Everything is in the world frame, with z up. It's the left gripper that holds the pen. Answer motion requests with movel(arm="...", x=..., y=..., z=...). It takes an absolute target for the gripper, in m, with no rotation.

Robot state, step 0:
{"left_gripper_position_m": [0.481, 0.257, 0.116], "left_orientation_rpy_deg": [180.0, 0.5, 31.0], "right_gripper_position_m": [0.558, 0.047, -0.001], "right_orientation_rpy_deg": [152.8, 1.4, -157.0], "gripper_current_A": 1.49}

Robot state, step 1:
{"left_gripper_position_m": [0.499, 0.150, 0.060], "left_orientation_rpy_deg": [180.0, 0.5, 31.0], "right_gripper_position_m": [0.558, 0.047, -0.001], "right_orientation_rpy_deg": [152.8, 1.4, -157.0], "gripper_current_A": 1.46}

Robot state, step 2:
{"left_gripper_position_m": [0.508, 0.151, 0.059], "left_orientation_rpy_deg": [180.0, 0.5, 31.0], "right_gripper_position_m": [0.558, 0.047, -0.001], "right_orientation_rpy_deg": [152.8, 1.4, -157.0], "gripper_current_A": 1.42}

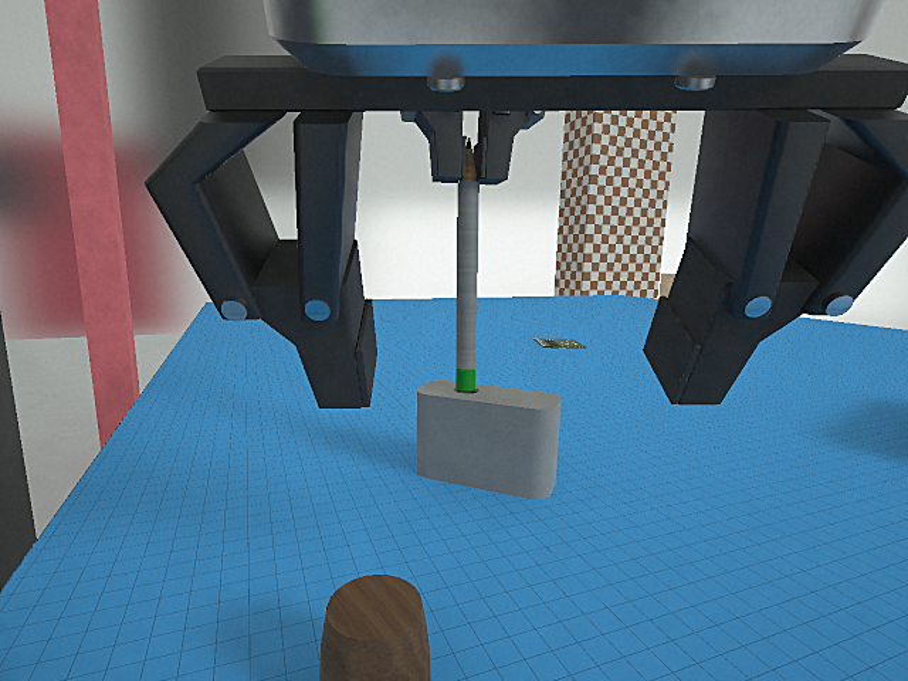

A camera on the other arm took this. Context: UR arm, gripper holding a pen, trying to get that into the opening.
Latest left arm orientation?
[180.0, 0.5, 31.0]
